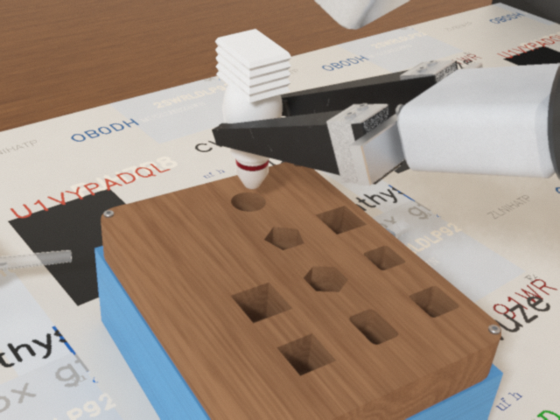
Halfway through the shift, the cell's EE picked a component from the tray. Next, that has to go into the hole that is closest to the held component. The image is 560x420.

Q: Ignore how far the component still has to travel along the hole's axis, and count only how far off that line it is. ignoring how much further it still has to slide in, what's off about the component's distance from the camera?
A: it's too close
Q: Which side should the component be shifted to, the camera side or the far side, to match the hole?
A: The far side, 2 mm.
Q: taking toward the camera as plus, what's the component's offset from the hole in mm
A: +2 mm
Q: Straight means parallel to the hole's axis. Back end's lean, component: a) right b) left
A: b
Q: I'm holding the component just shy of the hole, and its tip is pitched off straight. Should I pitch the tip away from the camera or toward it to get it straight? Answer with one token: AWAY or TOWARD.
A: TOWARD
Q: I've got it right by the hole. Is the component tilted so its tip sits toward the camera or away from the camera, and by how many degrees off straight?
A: Tip away from the camera, 3°
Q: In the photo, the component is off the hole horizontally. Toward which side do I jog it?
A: The left side
